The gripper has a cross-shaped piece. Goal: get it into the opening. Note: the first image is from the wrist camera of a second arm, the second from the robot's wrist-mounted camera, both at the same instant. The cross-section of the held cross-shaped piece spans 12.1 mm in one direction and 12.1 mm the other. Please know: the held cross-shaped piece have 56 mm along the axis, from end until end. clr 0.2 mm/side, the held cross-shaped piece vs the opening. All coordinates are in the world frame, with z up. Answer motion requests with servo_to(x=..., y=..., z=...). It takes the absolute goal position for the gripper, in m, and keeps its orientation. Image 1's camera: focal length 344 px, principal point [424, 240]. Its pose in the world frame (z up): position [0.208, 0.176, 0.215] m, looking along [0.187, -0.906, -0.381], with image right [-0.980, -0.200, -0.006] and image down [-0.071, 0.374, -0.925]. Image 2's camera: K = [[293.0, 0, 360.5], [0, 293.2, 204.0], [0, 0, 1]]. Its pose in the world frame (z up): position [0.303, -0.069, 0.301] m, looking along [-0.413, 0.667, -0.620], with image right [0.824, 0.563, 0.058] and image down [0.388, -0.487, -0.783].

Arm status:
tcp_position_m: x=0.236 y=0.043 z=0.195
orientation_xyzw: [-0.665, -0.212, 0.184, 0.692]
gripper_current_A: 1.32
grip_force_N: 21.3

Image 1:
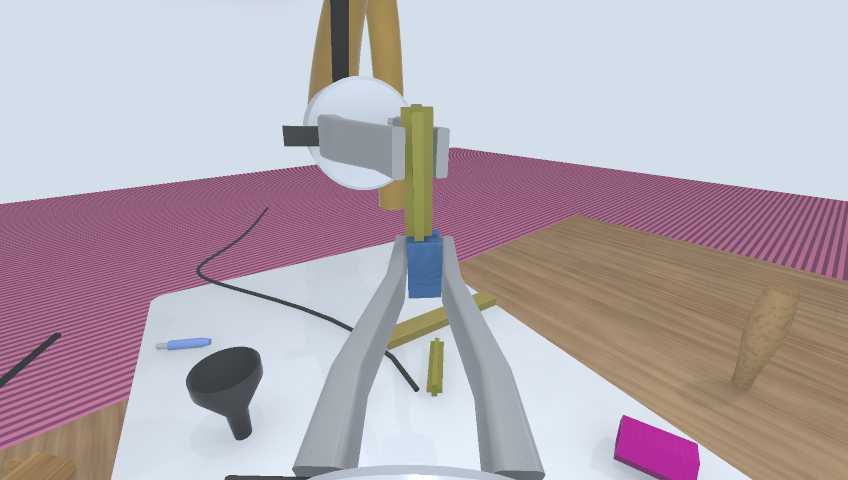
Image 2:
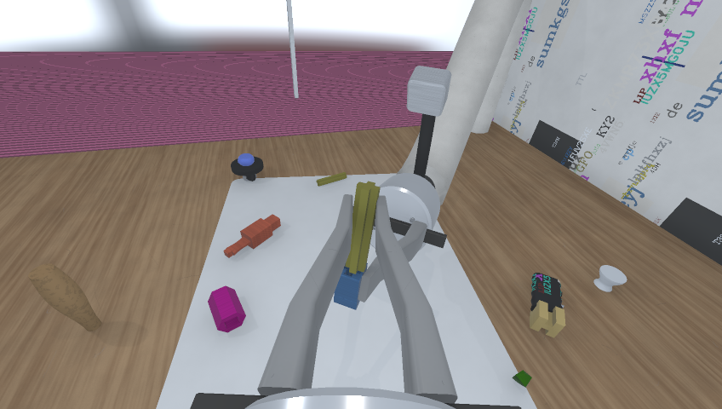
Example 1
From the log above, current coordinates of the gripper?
x=0.236 y=0.043 z=0.195

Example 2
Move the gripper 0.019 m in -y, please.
servo_to(x=0.236, y=0.024, z=0.195)
